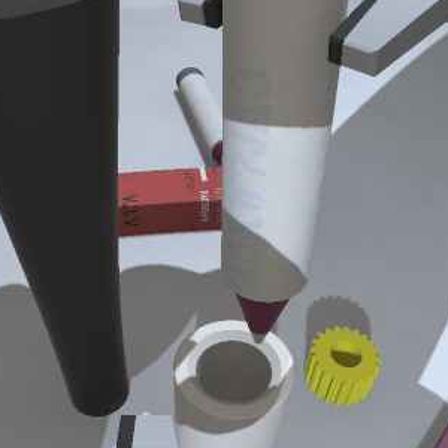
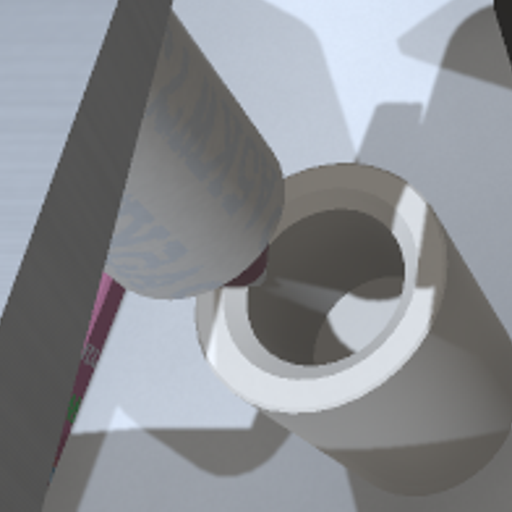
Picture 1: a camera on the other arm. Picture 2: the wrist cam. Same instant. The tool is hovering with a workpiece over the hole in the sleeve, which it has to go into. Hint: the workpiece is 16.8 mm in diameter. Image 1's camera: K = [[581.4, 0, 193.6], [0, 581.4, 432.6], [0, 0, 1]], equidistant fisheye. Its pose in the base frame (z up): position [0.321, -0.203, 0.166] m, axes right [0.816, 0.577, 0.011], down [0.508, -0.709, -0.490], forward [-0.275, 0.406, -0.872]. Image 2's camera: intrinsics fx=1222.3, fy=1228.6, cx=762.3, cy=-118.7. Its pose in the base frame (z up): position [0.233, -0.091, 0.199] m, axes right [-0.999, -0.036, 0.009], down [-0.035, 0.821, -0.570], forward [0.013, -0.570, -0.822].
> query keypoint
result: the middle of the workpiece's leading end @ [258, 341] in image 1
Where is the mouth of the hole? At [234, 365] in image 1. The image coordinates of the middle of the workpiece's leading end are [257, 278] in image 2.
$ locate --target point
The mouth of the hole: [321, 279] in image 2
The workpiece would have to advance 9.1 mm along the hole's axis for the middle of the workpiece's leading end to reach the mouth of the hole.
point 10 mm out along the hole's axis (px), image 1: [237, 339]
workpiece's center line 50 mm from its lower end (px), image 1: [275, 142]
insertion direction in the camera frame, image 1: [-0.01, 0.49, 0.87]
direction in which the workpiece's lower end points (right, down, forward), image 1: [0.03, 0.51, 0.86]
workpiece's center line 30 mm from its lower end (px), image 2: [159, 173]
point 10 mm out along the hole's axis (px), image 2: [295, 251]
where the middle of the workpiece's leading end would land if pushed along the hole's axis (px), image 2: [283, 302]
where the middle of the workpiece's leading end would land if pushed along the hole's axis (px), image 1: [254, 365]

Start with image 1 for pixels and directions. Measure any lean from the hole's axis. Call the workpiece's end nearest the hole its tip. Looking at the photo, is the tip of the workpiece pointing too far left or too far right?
It's pointing too far right.

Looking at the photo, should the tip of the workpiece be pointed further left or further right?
It should be pointed further left.

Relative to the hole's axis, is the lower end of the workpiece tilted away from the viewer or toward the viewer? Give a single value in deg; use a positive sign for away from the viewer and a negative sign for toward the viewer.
-1

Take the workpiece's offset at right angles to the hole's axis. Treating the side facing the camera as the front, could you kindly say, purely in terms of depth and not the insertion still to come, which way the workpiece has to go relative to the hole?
Toward the front

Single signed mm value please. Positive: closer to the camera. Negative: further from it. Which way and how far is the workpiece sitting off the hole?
-1
